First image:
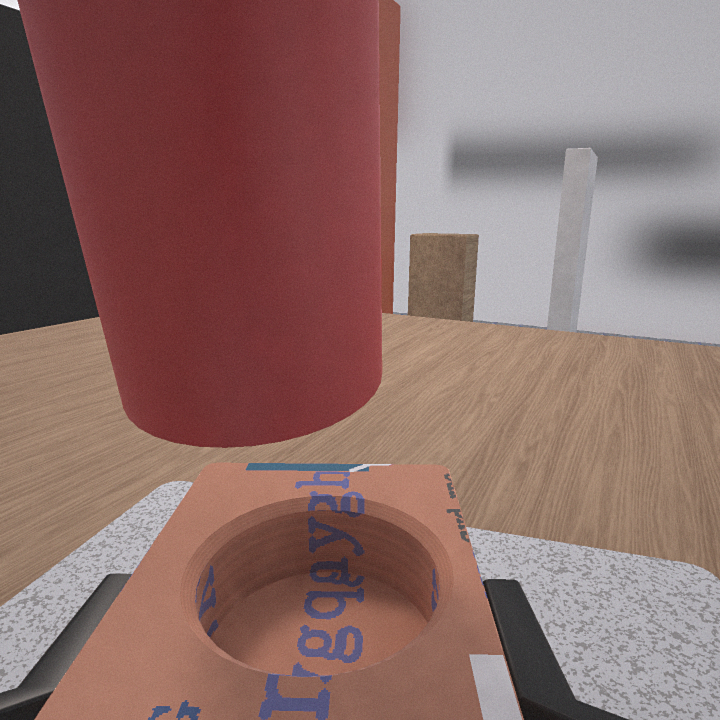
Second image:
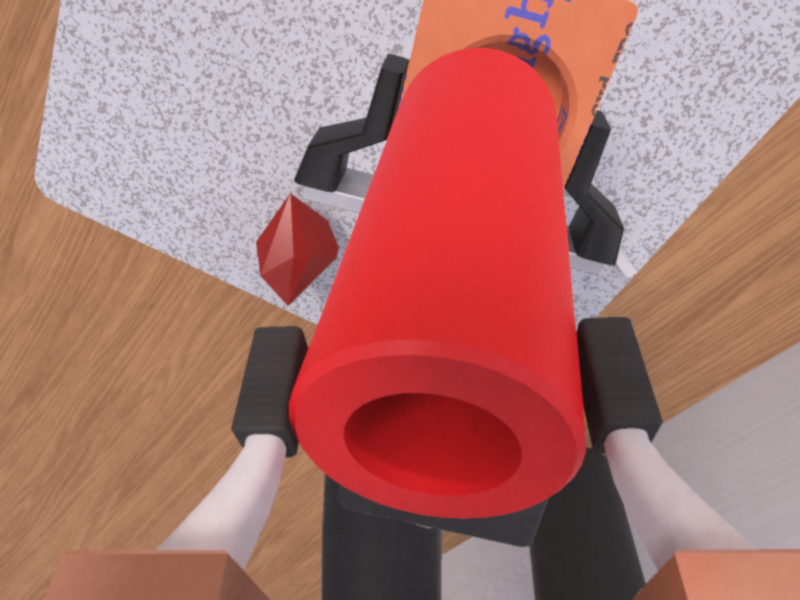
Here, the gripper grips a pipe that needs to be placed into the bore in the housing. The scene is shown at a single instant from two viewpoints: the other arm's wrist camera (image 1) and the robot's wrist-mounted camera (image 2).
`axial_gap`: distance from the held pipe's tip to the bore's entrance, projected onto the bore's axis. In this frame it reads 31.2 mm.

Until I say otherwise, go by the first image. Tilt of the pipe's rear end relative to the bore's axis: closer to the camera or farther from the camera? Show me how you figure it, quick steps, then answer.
If it were straight, the pipe would be seen about 73° from end-on
It's seen about 64° from end-on
Its rear end leans 73 - 64 = 9° closer to the camera, so its tip points farther from the camera
Answer: Closer

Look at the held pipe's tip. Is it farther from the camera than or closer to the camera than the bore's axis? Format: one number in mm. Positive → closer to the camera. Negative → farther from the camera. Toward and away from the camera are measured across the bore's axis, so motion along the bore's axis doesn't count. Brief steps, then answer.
The first image: tip at [257, 374], bore at [319, 564]
The second image: tip at [475, 129], bore at [501, 114]
Let g be the gap along the axis, d the offset away from the first image's camera, and s the offset to the right in the first image
s ≈ -8.4 mm
In the first image it looks 27.3 mm out along the axis: 0.8 g + 0.6 d + 0.03 s = 27.3
In the second image it looks 1.8 mm out along the axis: 0.27 g - 0.91 d + 0.31 s = 1.8
Solving: g = 31.1 mm, d = 4.4 mm
Answer: -4.4

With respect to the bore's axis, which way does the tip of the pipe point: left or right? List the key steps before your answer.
Tip at [257, 374]
30 mm back along its center line: [230, 163]
If it were straight, that would be at [244, 163]
The difference has a component of 12.0 px left
At about 7.79 px/mm, that's 12.0 / 7.79 = 1.5 mm
Its rear end leans asin(1.5 / 30) = 3° that way, so its tip points right
Answer: Right
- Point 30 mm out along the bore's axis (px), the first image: [314, 388]
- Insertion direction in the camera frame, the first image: [0.00, 0.96, 0.27]
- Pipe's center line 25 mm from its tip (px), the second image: [467, 183]
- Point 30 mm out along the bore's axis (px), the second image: [507, 148]
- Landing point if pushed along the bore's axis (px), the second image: [474, 97]
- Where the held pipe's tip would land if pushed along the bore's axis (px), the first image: [267, 552]

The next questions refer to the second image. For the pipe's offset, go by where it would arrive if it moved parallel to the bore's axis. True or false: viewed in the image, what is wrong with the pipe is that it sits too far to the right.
False

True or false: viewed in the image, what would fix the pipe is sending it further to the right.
True
